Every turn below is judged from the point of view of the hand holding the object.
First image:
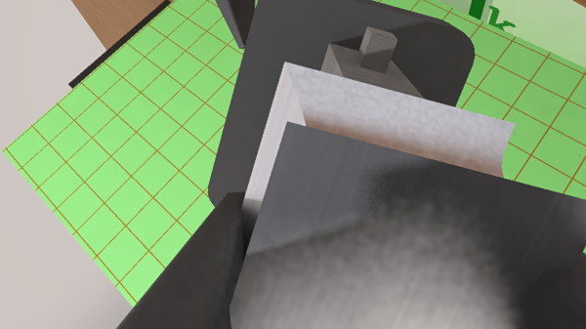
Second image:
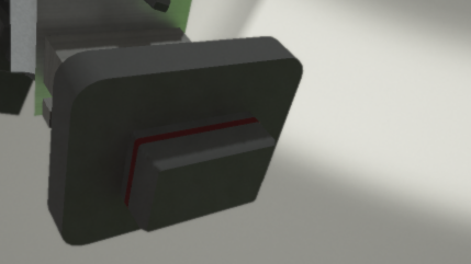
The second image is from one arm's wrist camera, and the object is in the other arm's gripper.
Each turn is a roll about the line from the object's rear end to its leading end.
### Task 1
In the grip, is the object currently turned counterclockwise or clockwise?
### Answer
Clockwise
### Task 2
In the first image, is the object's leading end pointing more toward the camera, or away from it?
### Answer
Away
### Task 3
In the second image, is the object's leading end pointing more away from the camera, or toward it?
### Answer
Toward
